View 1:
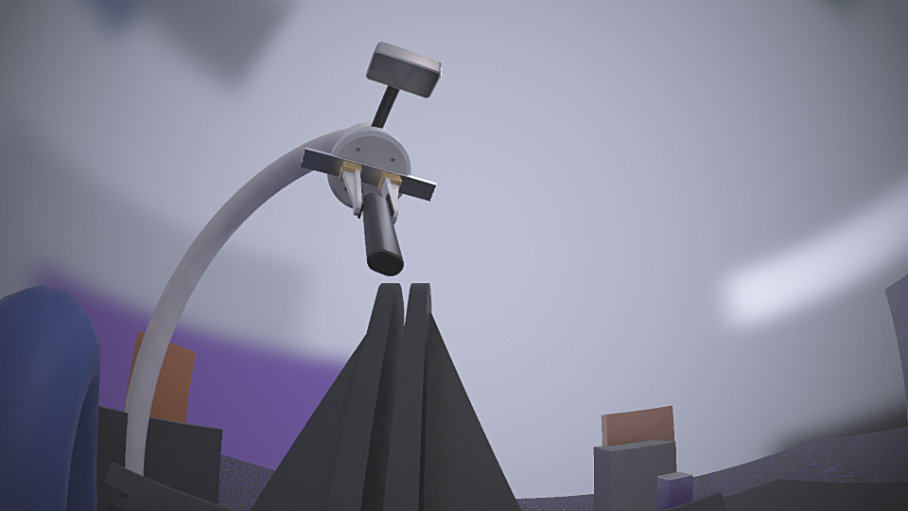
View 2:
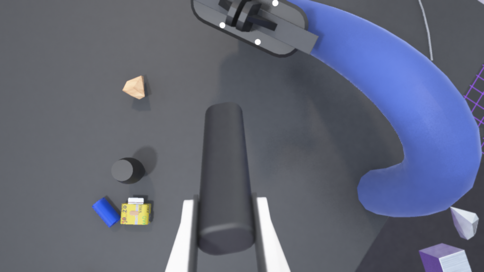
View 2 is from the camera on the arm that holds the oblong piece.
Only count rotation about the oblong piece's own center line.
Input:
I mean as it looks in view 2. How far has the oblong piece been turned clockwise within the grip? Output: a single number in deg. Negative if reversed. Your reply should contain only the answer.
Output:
-11
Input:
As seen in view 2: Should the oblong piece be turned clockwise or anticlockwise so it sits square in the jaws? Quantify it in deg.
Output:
Clockwise, 11°
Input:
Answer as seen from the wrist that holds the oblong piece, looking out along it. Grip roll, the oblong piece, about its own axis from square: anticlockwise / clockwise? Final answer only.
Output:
Anticlockwise
